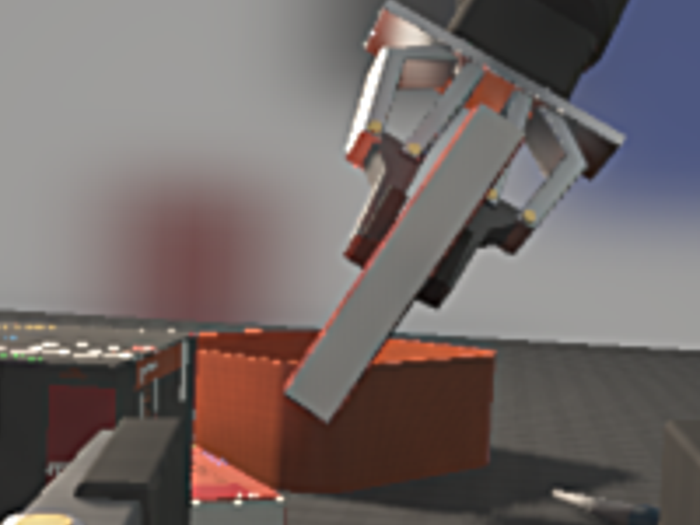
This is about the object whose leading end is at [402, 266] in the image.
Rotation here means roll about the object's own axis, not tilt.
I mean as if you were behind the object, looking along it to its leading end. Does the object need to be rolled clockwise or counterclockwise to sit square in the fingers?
Clockwise

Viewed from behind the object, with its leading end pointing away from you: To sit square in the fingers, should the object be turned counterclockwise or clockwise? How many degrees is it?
Clockwise, 4°

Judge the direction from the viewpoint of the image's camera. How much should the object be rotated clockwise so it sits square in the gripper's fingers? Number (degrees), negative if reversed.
-4

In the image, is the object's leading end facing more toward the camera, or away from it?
Toward

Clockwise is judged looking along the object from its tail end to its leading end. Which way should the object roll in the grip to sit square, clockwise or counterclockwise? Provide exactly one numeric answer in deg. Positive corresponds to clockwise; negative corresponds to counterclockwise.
4
